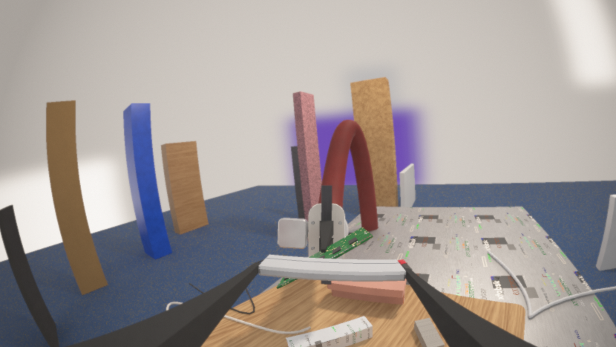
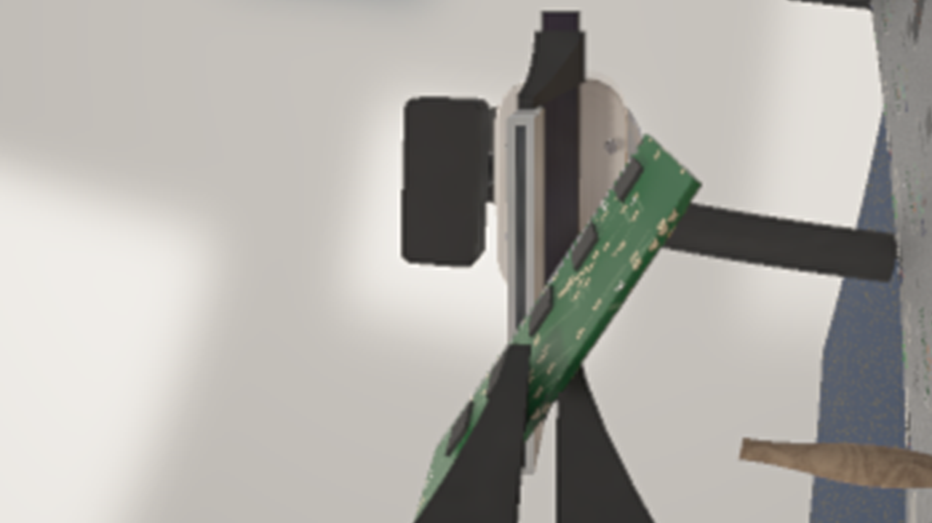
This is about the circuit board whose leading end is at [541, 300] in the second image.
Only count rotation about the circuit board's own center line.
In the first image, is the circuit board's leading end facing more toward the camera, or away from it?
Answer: Toward
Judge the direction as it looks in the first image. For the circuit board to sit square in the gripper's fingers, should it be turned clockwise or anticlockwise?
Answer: Clockwise
